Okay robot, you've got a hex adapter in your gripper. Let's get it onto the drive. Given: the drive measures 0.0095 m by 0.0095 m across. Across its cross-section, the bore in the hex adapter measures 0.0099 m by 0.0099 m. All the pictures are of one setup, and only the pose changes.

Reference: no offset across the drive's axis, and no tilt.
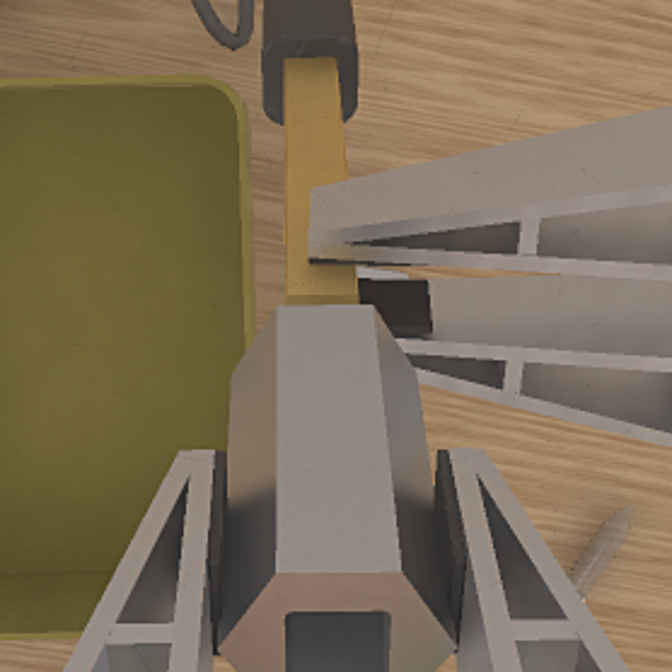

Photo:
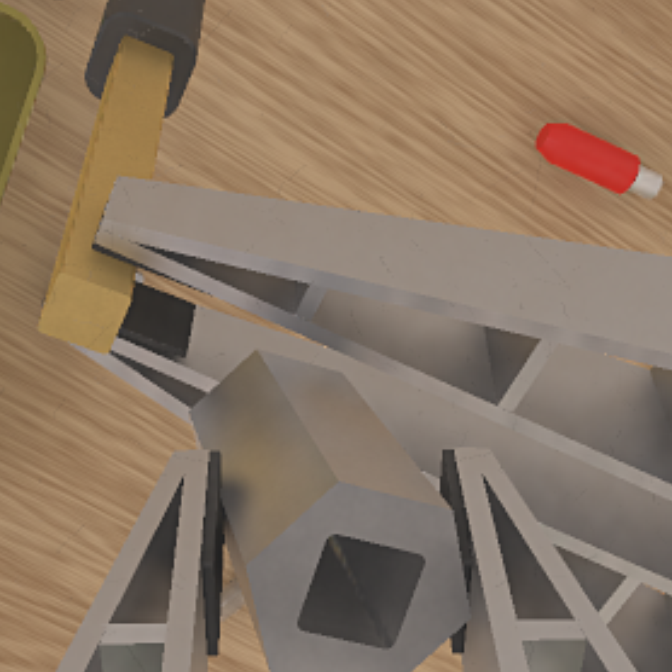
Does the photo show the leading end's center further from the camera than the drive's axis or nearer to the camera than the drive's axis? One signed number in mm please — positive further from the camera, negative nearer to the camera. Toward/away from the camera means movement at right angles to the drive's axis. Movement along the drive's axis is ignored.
8.7

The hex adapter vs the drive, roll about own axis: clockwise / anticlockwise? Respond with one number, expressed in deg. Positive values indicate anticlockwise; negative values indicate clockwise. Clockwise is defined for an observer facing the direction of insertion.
3
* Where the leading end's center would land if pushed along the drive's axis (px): (274, 391)
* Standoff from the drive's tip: 8.8 mm
